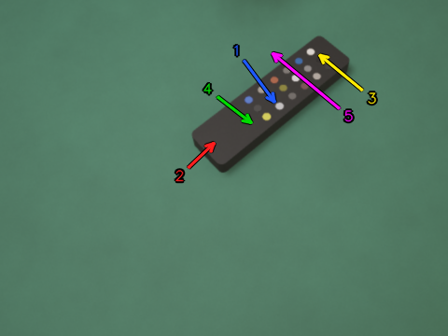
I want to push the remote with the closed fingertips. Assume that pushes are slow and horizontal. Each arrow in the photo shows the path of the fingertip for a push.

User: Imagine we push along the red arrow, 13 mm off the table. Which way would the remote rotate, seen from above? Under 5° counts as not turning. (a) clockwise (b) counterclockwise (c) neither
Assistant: c
